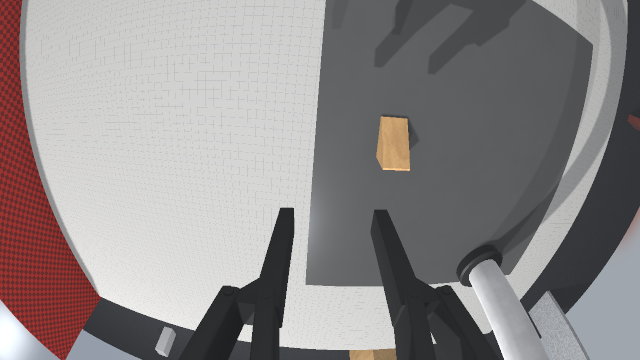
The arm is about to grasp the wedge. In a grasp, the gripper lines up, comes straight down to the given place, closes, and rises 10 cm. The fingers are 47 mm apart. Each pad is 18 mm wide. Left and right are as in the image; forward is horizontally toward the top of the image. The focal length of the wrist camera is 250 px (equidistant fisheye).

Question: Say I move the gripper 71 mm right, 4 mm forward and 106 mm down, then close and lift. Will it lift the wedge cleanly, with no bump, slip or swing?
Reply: No.

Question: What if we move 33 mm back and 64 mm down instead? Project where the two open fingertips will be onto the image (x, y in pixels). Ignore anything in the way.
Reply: [302, 206] and [355, 207]

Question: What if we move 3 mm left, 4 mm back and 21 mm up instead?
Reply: [286, 248] and [372, 249]

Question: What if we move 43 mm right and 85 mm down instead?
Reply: [351, 162] and [401, 164]

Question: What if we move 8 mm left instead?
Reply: [280, 219] and [358, 221]
